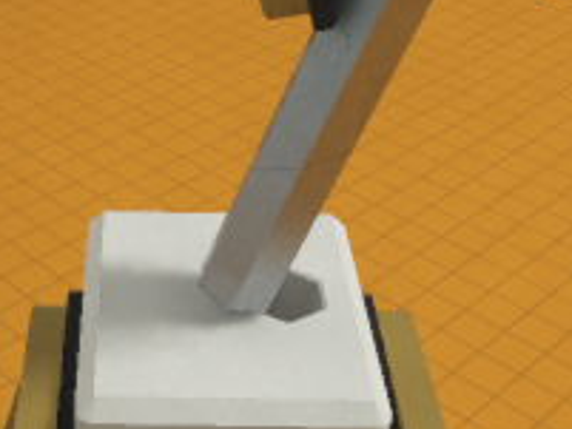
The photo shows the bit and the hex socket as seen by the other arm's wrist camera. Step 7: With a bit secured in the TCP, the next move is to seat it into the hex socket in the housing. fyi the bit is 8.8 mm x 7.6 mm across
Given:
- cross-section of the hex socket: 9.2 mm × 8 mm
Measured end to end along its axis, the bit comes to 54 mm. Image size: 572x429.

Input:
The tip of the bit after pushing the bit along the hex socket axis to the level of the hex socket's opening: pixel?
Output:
[230, 302]

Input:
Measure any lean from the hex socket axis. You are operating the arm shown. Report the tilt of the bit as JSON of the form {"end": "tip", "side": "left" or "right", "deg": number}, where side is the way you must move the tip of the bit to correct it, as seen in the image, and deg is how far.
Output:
{"end": "tip", "side": "right", "deg": 18}

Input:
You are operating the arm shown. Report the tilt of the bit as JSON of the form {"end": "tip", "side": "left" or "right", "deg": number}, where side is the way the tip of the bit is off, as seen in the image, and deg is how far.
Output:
{"end": "tip", "side": "left", "deg": 18}

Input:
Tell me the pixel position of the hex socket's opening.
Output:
[284, 293]

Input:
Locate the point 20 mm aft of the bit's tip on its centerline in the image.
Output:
[316, 123]

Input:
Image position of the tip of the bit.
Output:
[231, 292]

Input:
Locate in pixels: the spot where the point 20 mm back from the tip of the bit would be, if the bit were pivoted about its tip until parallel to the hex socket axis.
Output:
[248, 121]

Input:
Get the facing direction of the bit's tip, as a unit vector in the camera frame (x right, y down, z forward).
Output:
[-0.33, 0.75, 0.57]

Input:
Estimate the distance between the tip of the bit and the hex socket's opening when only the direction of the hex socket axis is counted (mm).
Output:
1.4

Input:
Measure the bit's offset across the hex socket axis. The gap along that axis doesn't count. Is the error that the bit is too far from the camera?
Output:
No

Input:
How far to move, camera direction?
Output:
2.6 mm away from the camera.

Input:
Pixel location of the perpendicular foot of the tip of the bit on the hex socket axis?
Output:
[285, 282]

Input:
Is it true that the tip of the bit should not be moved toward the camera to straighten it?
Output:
Yes

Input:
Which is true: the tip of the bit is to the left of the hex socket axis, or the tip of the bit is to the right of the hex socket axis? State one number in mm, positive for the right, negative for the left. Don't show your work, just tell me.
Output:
-5.5

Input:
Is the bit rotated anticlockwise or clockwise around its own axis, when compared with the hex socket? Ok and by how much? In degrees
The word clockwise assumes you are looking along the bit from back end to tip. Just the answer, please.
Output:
11° clockwise
